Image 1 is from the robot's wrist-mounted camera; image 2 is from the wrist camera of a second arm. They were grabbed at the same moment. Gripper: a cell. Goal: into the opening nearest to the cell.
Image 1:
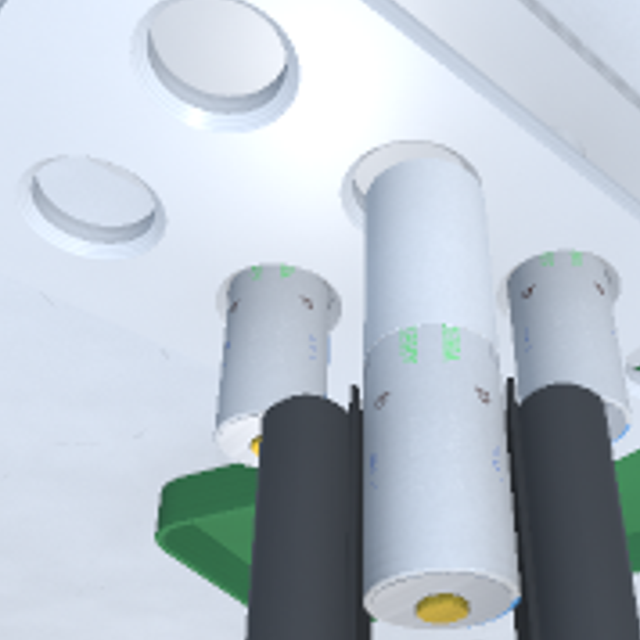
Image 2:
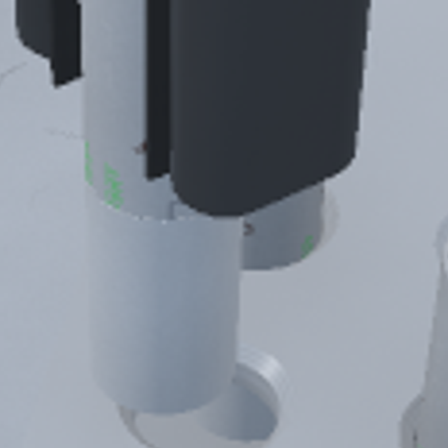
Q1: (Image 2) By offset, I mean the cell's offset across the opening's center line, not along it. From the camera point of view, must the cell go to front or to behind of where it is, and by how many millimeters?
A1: To behind, 1.3 mm

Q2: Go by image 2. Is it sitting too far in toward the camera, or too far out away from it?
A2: Too far in toward the camera

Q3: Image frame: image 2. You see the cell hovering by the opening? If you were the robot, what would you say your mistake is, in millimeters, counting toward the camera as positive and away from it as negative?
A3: +1.3 mm

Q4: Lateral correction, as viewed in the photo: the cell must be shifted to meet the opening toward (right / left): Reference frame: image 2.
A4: Right

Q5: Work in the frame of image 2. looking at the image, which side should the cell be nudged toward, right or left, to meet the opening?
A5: right
